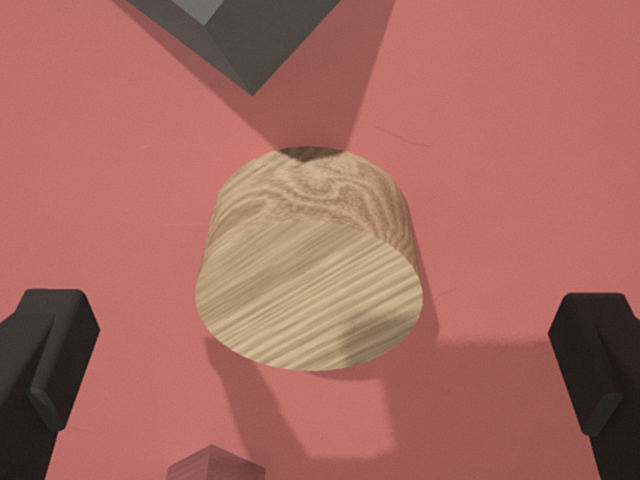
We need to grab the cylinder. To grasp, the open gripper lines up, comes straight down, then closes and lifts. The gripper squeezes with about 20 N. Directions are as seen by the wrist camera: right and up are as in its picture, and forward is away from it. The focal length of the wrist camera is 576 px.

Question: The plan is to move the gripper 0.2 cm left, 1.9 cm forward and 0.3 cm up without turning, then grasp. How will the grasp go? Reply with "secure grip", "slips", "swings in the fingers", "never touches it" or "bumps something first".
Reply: secure grip
